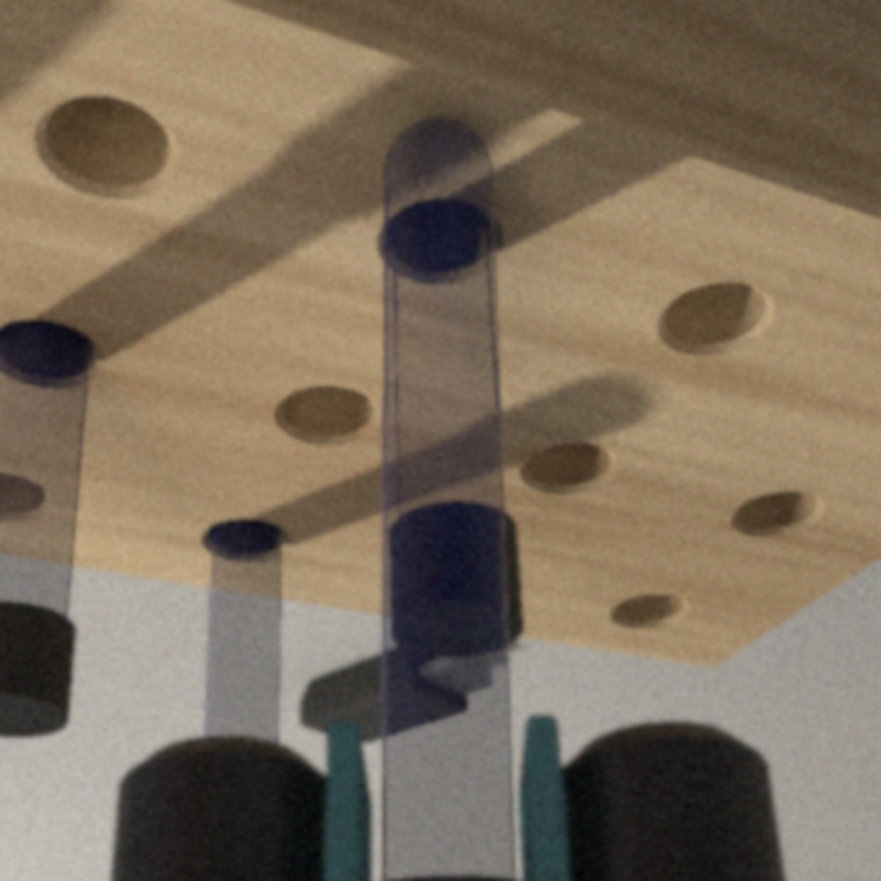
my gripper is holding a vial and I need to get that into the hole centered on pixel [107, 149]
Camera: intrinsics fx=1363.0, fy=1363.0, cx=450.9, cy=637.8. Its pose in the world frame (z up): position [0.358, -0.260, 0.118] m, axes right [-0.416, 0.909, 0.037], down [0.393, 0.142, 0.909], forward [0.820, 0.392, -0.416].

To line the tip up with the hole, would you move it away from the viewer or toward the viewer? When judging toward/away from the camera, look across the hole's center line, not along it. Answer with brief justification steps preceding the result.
Tip at [437, 131], hole at [107, 149]
Gap along the axis ≈ 1.1 mm
Pushed straight in, it lands at [437, 121]
Its miss has a component of 52.5 px toward the viewer
Scale that way ≈ 9.36 px/mm
Offset = 52.5 / 9.36 = 5.6 mm
Answer: Away

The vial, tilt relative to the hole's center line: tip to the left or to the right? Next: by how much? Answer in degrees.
Right, 1°

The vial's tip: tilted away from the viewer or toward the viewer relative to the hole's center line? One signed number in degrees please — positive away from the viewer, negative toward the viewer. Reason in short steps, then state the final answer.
If it were straight, the vial would be seen about 45° from end-on
It's seen about 50° from end-on
Its rear end leans 50 - 45 = 5° away from the viewer, so its tip points toward the viewer
Answer: -5

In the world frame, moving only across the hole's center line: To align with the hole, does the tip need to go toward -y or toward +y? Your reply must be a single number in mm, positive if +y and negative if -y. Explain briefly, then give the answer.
Move to the right ≈ -26.0 mm, along [-0.29, 0.96, 0.00]
Move away from the viewer ≈ 5.6 mm, along [0.96, 0.29, 0.00]
y: -26.0 × 0.96 + 5.6 × 0.29 = -23.3 mm
Answer: -23.3

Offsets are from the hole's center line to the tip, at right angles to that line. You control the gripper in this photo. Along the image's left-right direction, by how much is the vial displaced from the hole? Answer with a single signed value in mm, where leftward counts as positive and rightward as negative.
-26.0 mm

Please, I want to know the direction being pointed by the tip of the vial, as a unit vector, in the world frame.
[-0.09, -0.02, -1.00]

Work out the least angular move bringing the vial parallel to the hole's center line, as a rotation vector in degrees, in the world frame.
[1, -5, 0]

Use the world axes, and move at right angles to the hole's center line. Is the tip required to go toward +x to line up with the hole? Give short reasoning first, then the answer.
Move to the right ≈ -26.0 mm, along [-0.29, 0.96, 0.00]
Move away from the viewer ≈ 5.6 mm, along [0.96, 0.29, 0.00]
x: -26.0 × -0.29 + 5.6 × 0.96 = 12.9 mm
Answer: Yes
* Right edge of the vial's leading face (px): [462, 133]
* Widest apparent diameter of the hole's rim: 127 px
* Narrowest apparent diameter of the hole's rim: 87 px
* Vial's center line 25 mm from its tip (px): [441, 411]
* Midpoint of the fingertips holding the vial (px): [443, 759]
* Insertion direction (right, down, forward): [-0.04, -0.91, 0.42]
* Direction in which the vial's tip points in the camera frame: [-0.02, -0.94, 0.34]
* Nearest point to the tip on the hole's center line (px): [106, 160]
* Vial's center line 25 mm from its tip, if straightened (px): [449, 395]
